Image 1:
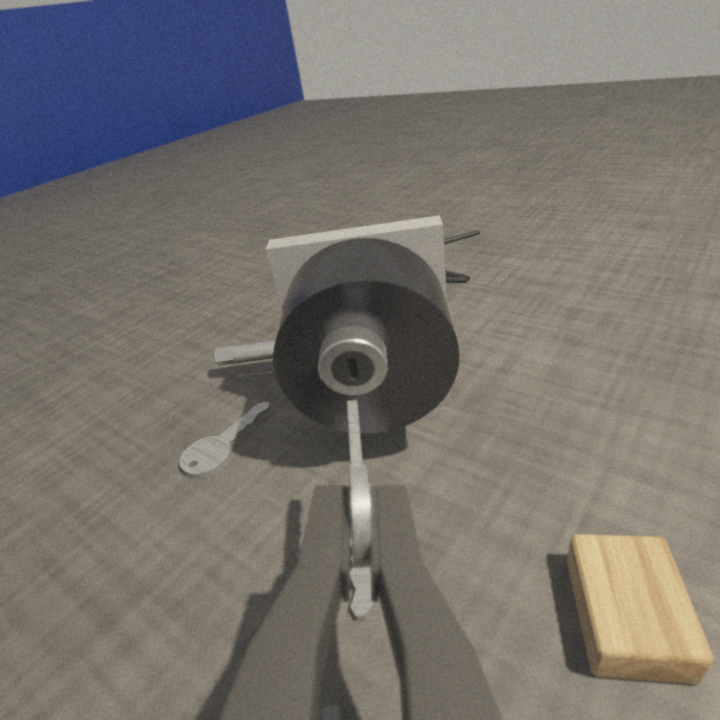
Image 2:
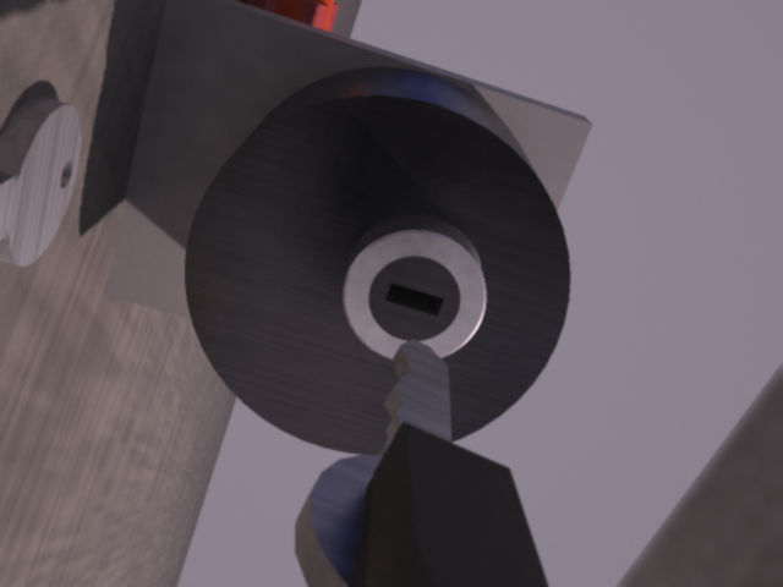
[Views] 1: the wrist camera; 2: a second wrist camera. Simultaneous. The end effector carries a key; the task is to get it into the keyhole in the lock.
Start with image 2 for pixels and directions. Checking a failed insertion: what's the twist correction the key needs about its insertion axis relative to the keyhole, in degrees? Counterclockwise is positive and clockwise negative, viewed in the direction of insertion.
8°

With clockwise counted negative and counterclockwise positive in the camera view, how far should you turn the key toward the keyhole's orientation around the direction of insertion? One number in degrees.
+8°

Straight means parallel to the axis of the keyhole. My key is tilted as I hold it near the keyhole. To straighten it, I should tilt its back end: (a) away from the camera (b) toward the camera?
b

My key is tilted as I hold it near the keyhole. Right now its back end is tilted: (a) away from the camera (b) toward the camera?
a

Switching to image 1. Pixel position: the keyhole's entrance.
(352, 369)

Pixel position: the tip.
(351, 404)

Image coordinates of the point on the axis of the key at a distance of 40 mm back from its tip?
(360, 521)

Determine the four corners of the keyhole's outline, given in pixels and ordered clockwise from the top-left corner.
(345, 358), (355, 357), (359, 379), (350, 380)

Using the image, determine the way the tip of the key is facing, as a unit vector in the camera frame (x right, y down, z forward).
[-0.06, -0.58, 0.81]

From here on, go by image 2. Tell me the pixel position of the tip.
(416, 350)

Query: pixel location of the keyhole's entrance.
(414, 299)

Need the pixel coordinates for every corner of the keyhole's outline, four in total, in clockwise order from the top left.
(391, 282), (444, 298), (437, 316), (385, 300)

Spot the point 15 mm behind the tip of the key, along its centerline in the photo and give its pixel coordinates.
(415, 412)

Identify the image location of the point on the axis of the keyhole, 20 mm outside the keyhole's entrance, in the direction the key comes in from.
(415, 357)

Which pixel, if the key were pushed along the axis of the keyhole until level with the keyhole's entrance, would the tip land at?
(415, 299)

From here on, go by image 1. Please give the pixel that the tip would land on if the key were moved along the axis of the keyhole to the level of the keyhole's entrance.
(352, 368)
